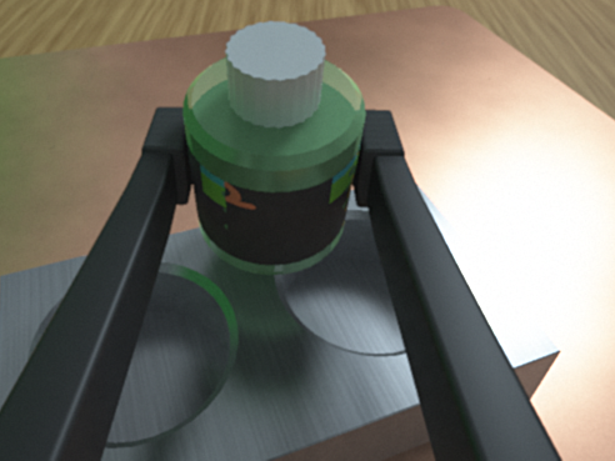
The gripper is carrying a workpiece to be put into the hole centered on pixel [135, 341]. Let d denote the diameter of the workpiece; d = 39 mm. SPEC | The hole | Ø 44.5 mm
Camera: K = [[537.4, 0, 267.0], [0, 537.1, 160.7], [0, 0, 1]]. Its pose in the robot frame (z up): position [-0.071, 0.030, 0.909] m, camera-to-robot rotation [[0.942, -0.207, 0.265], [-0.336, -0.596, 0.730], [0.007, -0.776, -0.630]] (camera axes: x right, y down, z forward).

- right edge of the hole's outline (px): x=229, y=328
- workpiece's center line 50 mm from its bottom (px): x=275, y=63
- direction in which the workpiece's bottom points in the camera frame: [-0.01, 0.68, 0.73]
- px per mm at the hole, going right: 4.4
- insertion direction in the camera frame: [-0.01, 0.78, 0.63]

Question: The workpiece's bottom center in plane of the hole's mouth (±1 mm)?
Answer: no
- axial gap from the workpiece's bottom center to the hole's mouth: 11 mm
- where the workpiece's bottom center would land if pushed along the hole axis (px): x=270, y=242
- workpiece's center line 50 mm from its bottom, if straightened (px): x=274, y=45

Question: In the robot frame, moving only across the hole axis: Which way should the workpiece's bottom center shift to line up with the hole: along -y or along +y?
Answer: -y

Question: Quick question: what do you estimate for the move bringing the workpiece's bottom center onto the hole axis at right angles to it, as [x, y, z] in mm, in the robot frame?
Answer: [-40.7, -18.7, 0.0]

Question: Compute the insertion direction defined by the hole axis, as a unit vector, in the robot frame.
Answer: [0.00, 0.00, -1.00]

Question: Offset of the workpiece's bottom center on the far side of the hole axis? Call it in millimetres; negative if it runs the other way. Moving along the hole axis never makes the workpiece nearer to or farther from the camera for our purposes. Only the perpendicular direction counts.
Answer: 26

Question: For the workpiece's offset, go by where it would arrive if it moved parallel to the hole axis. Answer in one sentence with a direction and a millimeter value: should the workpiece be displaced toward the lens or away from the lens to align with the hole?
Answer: It should be displaced 26 mm toward the lens.

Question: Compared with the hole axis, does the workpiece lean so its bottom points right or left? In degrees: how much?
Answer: right, 1 degree

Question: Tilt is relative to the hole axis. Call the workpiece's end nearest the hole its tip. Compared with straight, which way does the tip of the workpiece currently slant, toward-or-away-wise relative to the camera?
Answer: Away from the camera
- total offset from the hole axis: 45 mm
